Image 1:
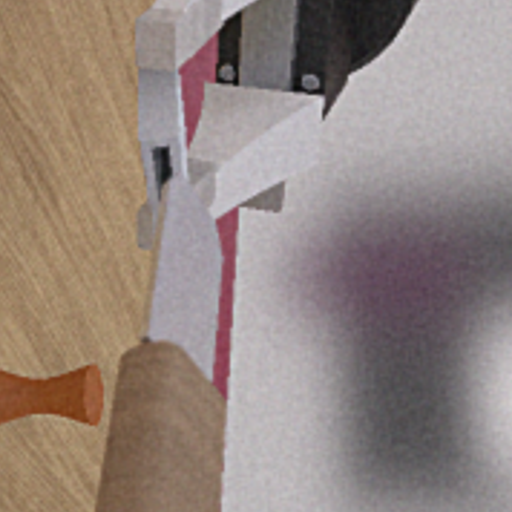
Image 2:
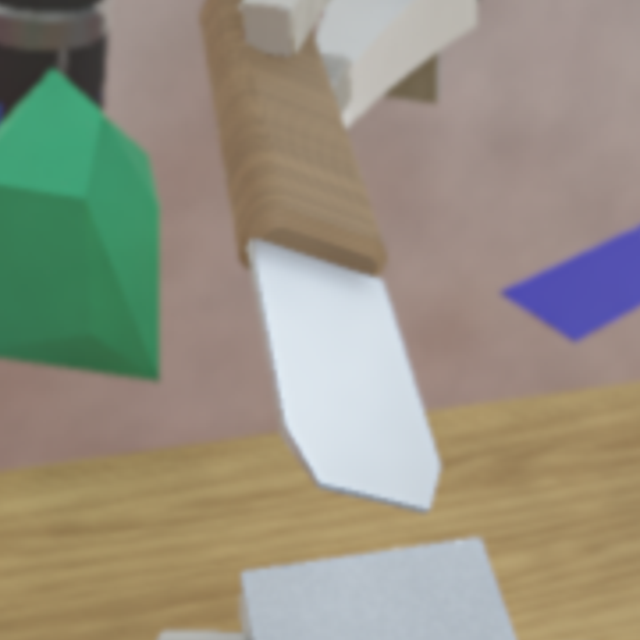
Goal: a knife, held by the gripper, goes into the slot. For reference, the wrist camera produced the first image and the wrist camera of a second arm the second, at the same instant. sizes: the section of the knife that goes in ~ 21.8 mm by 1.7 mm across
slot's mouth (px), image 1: x=166, y=189
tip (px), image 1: x=196, y=197
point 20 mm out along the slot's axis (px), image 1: x=168, y=258
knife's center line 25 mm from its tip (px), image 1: x=186, y=283
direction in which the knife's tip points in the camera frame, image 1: [0.16, -0.74, 0.65]
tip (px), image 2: x=374, y=498
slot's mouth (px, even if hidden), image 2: x=360, y=573
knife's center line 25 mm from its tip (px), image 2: x=340, y=361
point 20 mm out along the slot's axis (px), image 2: x=326, y=441
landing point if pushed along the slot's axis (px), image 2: x=385, y=538
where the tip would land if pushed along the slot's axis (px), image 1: x=195, y=178
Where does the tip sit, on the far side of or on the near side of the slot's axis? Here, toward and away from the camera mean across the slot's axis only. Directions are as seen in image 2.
near side
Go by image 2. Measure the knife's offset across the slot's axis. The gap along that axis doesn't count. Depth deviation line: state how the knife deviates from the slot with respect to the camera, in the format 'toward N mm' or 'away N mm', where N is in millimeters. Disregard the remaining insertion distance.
toward 6 mm
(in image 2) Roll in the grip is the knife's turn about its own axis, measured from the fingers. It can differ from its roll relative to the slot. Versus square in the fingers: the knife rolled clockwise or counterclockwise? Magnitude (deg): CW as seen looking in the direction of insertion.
32° counterclockwise
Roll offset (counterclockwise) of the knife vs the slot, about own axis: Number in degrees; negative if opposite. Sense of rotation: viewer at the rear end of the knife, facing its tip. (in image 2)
+24
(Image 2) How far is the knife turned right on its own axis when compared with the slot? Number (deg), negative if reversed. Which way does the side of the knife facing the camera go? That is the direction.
+24
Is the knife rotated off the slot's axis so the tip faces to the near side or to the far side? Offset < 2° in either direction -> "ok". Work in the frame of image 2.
near side
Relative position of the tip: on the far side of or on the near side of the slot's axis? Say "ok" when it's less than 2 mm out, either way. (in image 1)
near side
